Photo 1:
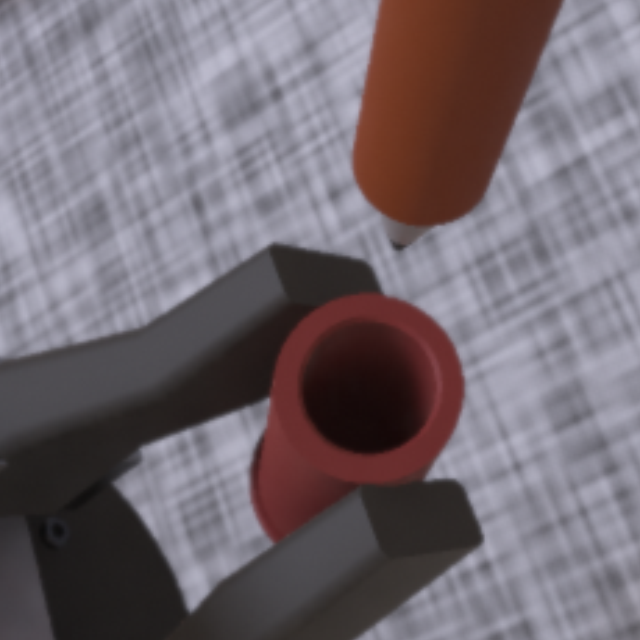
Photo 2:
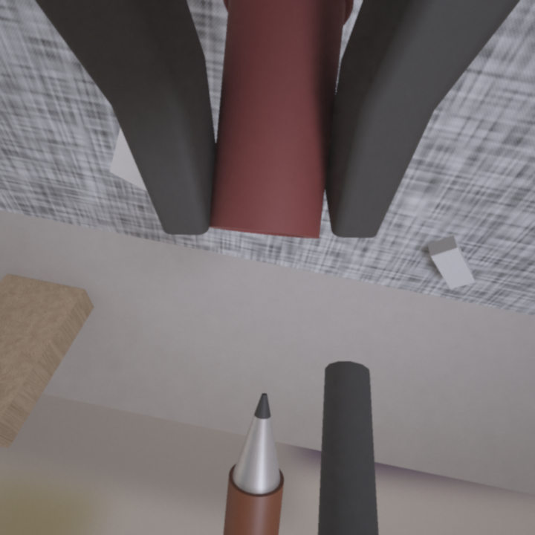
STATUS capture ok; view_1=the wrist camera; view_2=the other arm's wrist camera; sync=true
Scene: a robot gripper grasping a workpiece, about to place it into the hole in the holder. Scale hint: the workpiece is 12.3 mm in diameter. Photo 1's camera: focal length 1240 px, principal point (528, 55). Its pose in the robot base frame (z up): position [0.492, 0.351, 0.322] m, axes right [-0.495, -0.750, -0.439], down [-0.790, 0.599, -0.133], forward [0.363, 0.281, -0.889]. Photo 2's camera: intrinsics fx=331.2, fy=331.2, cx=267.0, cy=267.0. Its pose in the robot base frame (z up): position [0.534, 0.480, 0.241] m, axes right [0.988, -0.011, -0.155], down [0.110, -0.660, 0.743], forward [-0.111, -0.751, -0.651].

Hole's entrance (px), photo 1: (370, 384)
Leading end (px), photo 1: (398, 245)
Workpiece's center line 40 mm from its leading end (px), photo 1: (460, 30)
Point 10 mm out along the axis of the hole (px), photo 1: (380, 359)
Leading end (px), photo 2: (264, 394)
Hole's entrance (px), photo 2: (263, 233)
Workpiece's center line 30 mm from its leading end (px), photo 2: (251, 524)
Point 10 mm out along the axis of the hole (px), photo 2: (259, 279)
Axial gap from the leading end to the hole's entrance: 34.9 mm
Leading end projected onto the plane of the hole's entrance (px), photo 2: (281, 234)
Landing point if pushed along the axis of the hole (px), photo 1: (361, 356)
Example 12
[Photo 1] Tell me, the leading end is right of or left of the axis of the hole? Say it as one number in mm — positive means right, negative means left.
-2.2
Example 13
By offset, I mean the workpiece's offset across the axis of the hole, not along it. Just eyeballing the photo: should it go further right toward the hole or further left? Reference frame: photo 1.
It should go further right.
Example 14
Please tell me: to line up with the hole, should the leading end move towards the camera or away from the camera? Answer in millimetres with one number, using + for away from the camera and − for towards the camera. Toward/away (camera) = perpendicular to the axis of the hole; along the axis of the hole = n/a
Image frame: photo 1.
-3.0
